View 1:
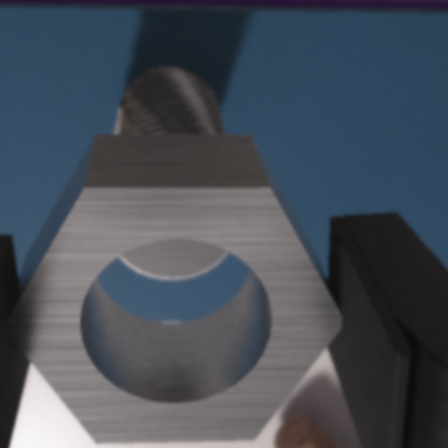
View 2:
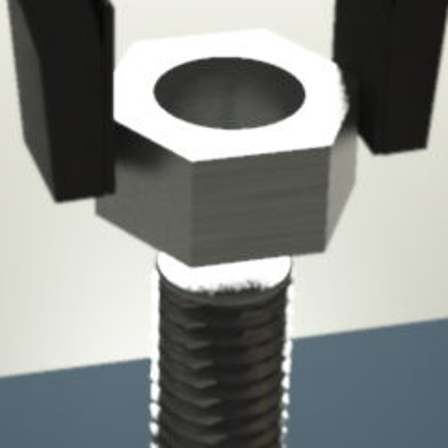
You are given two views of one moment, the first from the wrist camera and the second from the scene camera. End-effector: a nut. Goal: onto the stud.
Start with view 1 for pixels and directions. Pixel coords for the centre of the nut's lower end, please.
[173, 253]
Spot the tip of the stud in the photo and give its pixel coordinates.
[173, 220]
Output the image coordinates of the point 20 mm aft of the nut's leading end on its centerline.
[176, 323]
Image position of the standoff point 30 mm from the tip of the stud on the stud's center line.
[177, 315]
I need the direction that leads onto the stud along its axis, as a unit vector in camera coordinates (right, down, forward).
[-0.06, -0.42, 0.91]
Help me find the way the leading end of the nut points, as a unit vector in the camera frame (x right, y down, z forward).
[-0.06, -0.42, 0.91]
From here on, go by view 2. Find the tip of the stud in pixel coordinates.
[224, 260]
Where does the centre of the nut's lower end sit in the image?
[226, 200]
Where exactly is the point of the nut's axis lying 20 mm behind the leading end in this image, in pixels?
[229, 94]
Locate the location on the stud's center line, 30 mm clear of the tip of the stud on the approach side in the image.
[229, 104]
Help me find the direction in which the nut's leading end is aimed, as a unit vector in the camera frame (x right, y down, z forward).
[-0.05, 0.83, 0.56]
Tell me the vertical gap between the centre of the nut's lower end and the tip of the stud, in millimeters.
12 mm
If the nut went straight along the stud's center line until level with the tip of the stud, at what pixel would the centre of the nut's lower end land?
[225, 259]
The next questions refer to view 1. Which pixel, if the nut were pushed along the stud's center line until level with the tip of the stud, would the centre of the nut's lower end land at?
[171, 221]
